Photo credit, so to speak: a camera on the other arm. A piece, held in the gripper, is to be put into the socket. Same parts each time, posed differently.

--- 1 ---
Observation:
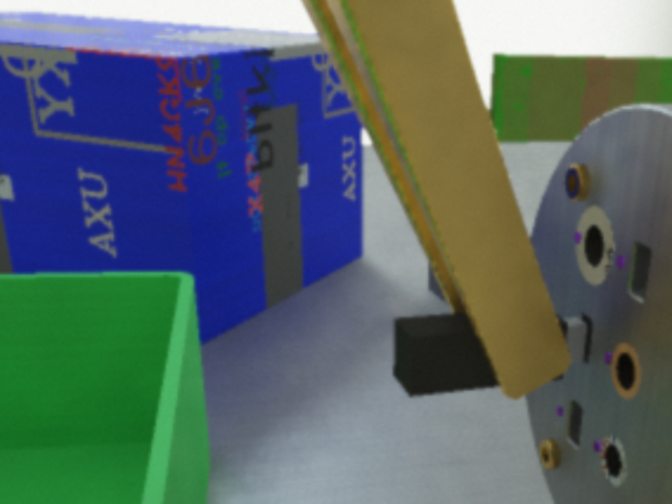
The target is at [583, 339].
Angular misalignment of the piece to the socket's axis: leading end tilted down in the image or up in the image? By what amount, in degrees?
0°
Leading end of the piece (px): [580, 339]

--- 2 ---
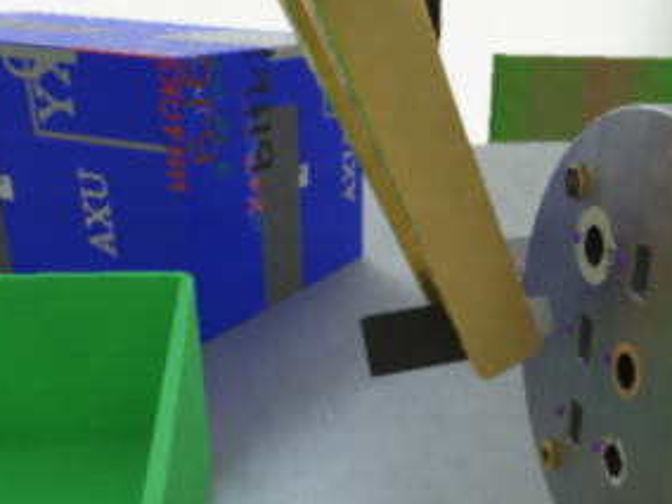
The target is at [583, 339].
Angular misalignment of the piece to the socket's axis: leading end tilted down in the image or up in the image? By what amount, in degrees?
Up, 5°
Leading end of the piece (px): [548, 315]

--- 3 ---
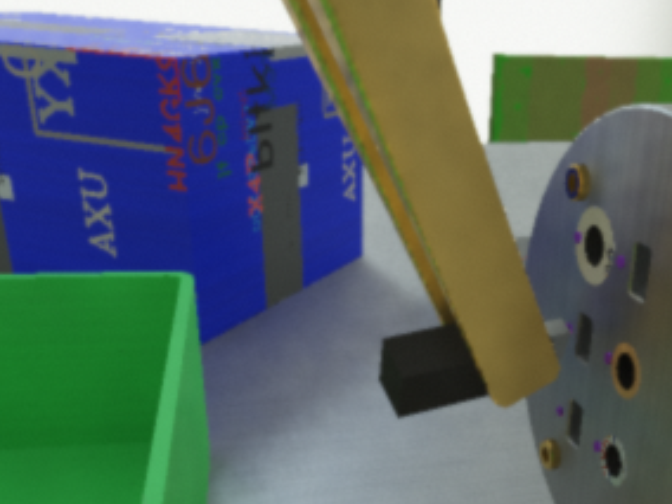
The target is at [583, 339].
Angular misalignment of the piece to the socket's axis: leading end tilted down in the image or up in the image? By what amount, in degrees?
Up, 7°
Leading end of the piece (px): [562, 338]

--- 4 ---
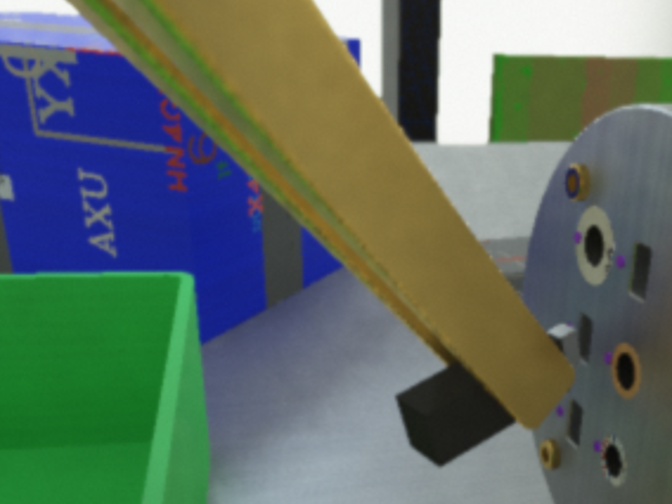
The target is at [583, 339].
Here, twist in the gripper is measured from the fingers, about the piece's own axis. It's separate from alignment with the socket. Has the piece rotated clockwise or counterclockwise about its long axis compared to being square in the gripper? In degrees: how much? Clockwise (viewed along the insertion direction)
0°
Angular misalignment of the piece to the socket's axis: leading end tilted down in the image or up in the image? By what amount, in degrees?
Up, 21°
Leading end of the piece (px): [572, 343]

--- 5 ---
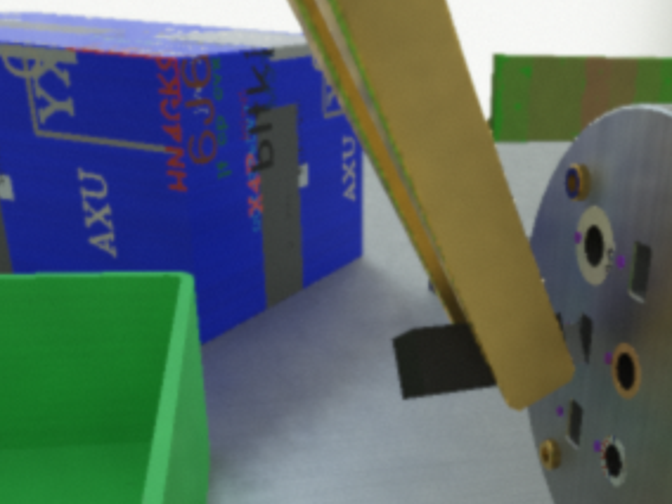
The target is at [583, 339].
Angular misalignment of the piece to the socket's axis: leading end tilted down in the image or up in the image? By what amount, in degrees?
Up, 1°
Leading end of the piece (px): [576, 344]

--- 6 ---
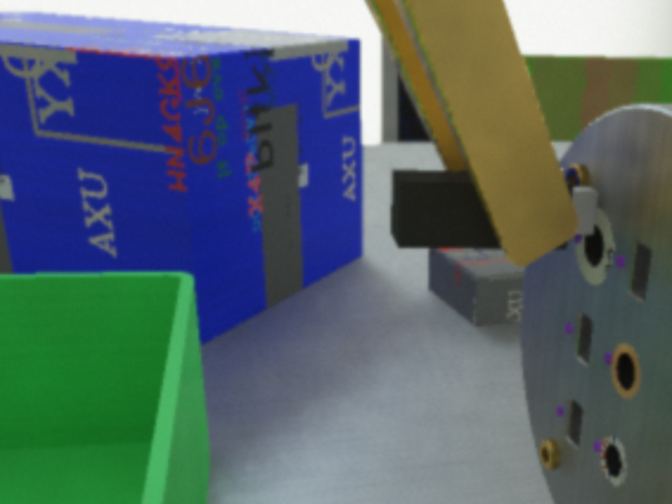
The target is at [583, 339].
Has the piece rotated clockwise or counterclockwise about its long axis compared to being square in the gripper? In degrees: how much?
0°
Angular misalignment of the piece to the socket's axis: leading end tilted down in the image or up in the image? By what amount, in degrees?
Down, 4°
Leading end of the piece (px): [592, 211]

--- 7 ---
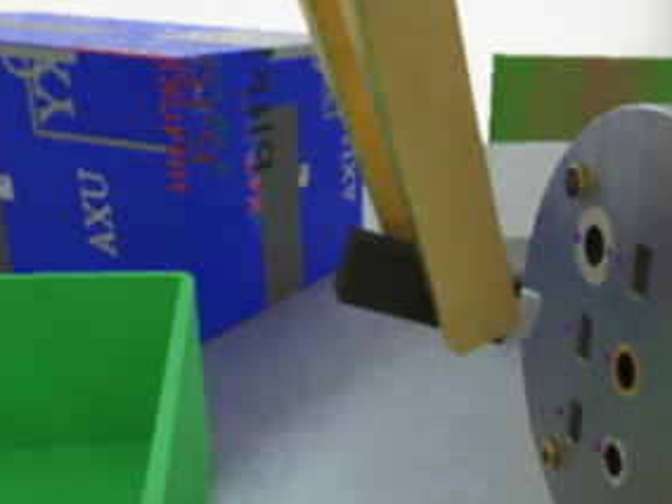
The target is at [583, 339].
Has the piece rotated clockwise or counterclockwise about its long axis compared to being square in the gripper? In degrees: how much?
Clockwise, 2°
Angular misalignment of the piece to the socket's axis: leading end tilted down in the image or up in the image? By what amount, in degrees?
Down, 19°
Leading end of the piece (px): [533, 315]

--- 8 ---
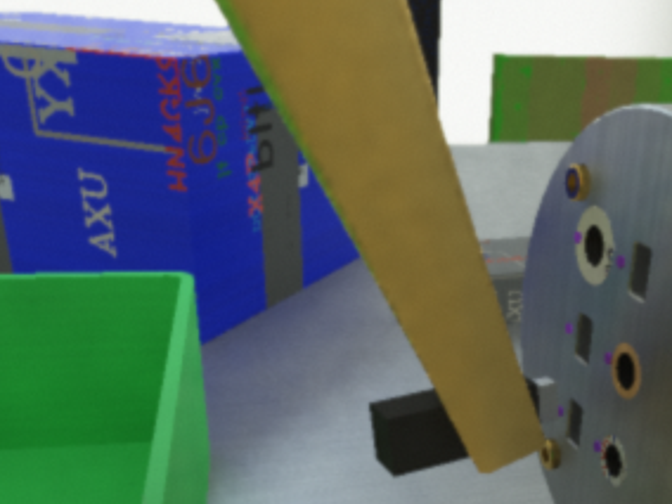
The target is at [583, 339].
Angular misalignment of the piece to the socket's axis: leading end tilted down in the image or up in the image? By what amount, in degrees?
Up, 6°
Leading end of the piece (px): [553, 397]
